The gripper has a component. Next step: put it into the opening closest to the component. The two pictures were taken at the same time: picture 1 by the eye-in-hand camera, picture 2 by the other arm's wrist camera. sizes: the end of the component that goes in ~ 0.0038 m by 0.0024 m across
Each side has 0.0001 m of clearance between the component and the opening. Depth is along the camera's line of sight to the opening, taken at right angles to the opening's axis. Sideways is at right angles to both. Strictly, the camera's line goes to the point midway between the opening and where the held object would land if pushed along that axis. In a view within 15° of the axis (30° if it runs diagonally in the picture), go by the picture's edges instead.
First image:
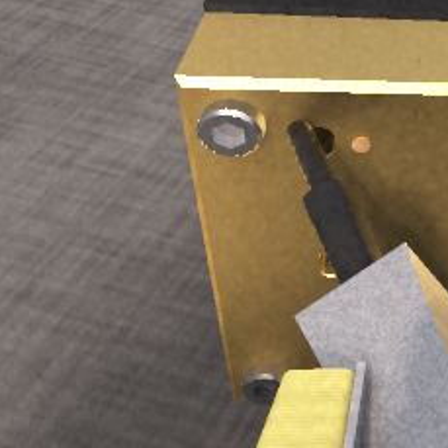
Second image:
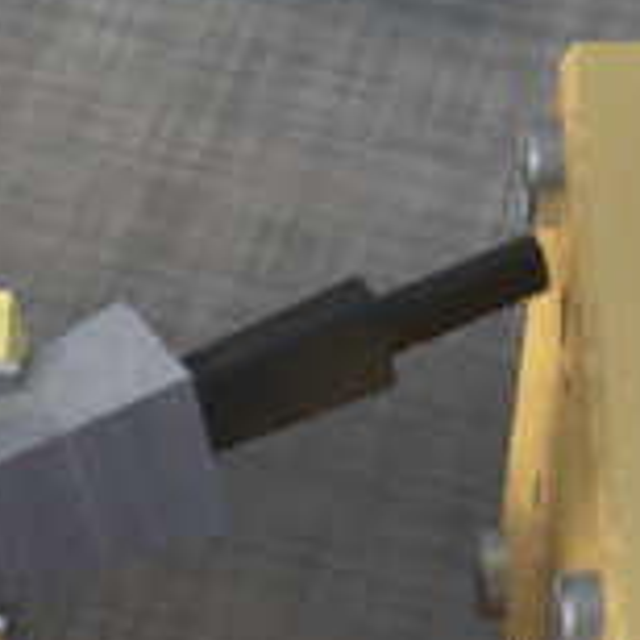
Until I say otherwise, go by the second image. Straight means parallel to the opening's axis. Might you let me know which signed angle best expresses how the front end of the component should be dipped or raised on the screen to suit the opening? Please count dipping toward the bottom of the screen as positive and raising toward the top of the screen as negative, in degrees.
+22°

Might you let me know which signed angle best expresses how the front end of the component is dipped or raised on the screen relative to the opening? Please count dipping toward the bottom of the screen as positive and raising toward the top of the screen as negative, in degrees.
-22°

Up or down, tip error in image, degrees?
Up 22°

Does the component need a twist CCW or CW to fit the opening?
It needs a 24° twist CW.

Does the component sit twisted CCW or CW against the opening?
It sits twisted 24° CCW.

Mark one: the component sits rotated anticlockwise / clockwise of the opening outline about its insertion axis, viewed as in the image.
anticlockwise

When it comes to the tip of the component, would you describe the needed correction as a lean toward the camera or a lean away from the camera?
Toward

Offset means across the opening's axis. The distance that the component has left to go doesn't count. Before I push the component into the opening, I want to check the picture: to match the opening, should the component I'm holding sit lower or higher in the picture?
lower

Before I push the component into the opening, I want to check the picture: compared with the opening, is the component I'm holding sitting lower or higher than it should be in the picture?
higher

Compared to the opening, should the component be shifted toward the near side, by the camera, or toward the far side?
Toward the far side, 1.3 mm.
